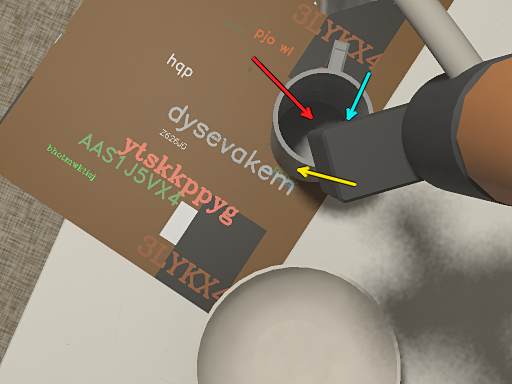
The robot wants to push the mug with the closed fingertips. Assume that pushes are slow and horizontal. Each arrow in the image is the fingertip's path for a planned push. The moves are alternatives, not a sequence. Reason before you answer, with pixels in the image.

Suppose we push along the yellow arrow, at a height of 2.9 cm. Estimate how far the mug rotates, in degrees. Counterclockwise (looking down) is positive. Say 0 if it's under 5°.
Center of mass: [318, 124]
Path: [354, 184] to [299, 169]
Looking along the push, its line passes 4.0 cm left of the center of mass.
Pushing on the left turns it clockwise.
Answer: -38

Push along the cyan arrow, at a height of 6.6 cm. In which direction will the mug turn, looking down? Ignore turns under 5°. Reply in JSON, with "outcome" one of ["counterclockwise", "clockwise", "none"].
Center of mass: [318, 124]
Path: [369, 73] to [348, 118]
Looking along the push, its line passes 2.0 cm left of the center of mass.
Pushing on the left turns it clockwise.
Answer: {"outcome": "clockwise"}
